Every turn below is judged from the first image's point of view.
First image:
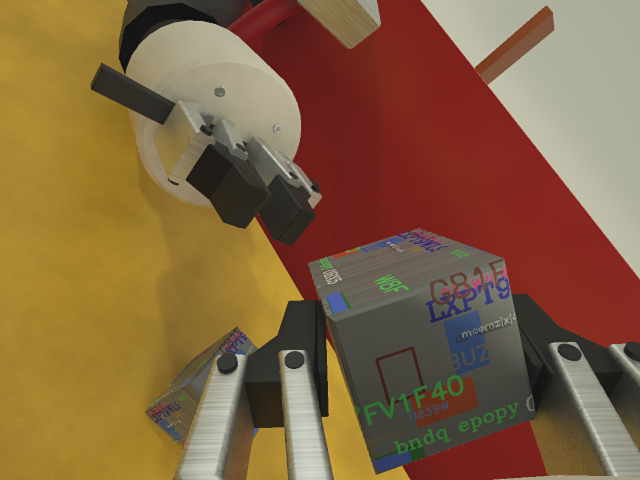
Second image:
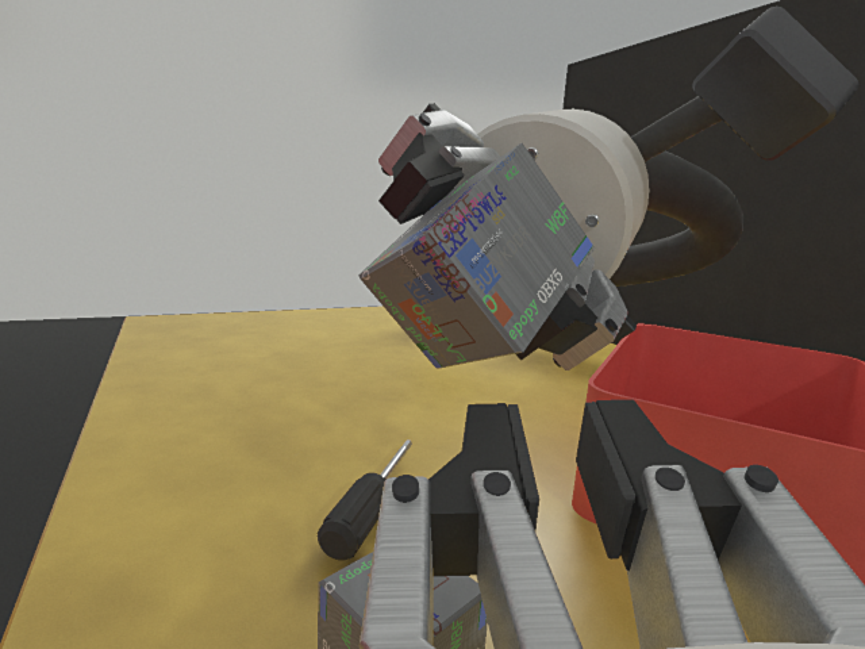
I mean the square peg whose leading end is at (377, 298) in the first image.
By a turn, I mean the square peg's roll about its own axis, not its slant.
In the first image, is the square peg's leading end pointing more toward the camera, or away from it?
away
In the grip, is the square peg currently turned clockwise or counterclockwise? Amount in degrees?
counterclockwise, 15 degrees
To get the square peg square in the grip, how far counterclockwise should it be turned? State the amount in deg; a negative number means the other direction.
-15
